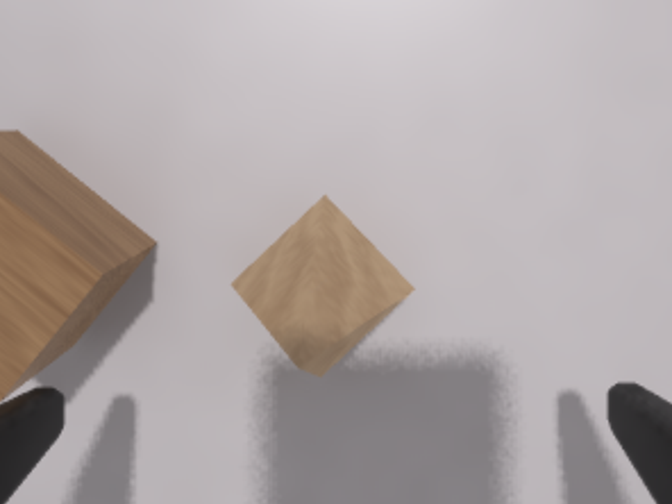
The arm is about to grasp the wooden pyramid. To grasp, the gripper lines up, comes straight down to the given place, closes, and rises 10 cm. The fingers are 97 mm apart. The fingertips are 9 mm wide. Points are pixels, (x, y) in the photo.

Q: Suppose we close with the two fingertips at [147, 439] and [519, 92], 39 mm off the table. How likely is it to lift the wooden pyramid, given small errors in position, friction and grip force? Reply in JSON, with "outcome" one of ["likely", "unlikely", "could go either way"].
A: {"outcome": "likely"}
